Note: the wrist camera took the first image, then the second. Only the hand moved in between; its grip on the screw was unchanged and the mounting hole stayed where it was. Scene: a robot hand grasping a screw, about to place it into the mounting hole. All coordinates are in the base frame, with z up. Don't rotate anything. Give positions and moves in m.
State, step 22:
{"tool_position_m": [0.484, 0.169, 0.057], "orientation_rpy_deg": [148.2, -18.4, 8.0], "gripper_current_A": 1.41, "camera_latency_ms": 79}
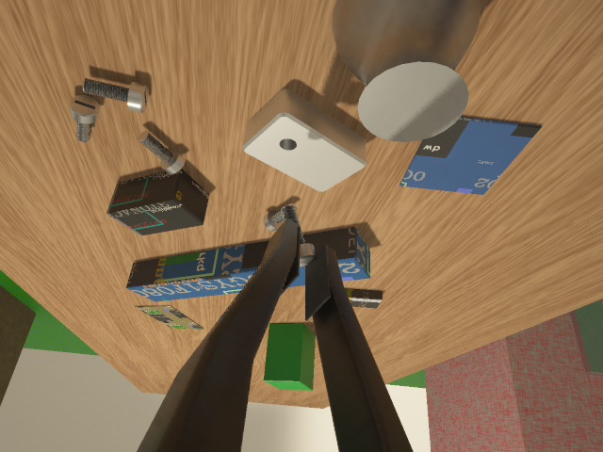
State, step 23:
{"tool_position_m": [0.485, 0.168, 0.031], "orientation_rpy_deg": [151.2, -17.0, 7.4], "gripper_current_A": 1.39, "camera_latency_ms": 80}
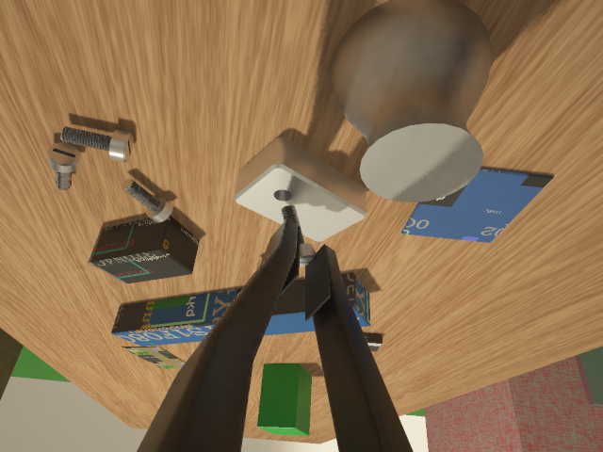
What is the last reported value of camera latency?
80 ms
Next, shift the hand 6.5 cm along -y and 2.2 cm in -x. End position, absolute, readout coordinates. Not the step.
[0.463, 0.103, 0.031]
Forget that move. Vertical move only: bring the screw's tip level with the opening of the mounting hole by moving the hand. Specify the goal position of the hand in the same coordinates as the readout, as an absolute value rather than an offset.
[0.485, 0.168, 0.028]
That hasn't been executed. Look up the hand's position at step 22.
[0.484, 0.169, 0.057]
